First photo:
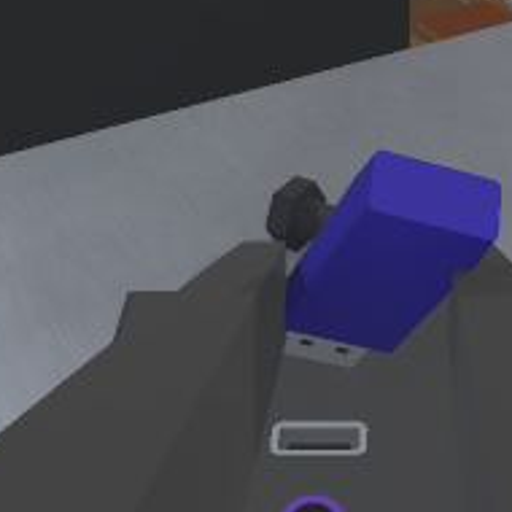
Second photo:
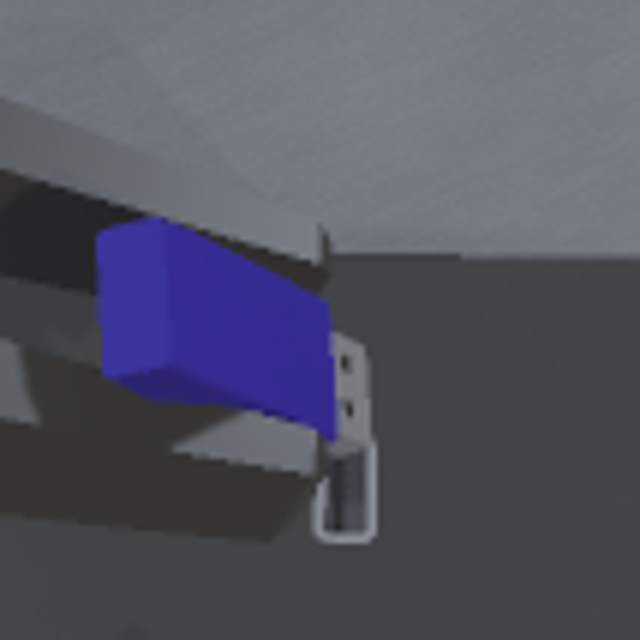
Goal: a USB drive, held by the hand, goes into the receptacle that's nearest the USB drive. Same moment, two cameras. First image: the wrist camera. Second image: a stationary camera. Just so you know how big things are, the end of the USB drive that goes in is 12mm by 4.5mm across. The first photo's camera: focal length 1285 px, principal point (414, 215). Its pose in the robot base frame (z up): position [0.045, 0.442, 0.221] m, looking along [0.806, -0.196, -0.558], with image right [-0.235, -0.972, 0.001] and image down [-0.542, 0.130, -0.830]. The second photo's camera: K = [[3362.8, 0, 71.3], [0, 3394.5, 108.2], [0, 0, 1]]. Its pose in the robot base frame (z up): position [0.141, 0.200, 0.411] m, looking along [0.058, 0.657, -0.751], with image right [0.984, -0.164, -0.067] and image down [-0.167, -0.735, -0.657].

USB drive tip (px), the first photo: (314, 346)
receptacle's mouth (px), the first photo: (319, 438)
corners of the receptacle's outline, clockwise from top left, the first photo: (279, 427), (360, 427), (359, 449), (277, 449)
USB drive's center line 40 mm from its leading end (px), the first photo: (409, 228)
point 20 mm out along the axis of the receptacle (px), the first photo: (313, 336)
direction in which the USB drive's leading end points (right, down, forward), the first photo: [-0.35, 0.44, 0.83]
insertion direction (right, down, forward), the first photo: [0.00, 0.83, 0.56]
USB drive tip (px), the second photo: (352, 401)
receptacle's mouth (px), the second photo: (346, 489)
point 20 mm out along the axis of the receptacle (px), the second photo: (344, 387)
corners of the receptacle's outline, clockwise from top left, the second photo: (326, 445), (367, 446), (366, 534), (323, 534)
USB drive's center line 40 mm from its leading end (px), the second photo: (177, 318)
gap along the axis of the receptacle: 17.5 mm
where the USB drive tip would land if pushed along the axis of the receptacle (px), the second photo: (353, 490)
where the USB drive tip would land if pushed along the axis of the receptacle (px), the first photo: (319, 434)
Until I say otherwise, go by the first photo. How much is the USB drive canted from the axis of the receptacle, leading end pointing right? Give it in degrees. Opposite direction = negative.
-18
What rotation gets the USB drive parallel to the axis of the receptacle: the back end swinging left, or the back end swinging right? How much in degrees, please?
left, 18 deg
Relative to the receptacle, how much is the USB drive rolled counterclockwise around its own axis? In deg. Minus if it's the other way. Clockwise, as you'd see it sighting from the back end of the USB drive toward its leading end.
0
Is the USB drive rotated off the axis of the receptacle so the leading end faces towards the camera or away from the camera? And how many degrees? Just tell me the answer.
away, 30 deg
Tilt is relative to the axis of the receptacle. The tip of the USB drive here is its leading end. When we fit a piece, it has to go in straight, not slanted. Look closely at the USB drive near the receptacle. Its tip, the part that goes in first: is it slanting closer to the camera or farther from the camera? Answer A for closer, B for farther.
B
